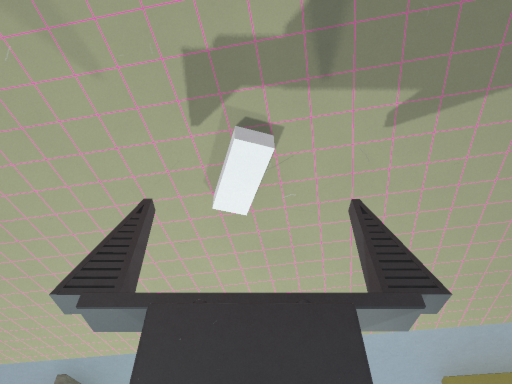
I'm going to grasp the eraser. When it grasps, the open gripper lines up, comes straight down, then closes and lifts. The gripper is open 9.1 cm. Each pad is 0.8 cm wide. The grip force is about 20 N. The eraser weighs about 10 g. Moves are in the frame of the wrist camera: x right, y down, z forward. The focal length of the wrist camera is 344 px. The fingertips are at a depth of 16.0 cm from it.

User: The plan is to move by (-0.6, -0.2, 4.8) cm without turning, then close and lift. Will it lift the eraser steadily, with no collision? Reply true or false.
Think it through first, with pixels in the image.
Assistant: Open fingertips: (167, 198) and (317, 199)
Their height above the table: 0.5 cm
Way in: clear.
The fingers overlap it by 0.6 cm from their tips.
Width at the pads: 2.1 cm
Once gripped, the pads press on it about 5° from head-on.
Weight: about 10 g
Center of mass: (241, 174), 2.2 cm horizontally from the middle of where it's gripped
The pads can hold that.
Answer: true

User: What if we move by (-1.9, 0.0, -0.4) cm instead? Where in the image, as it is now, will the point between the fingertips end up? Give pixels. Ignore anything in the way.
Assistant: (209, 205)

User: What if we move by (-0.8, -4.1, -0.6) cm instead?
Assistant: (234, 112)
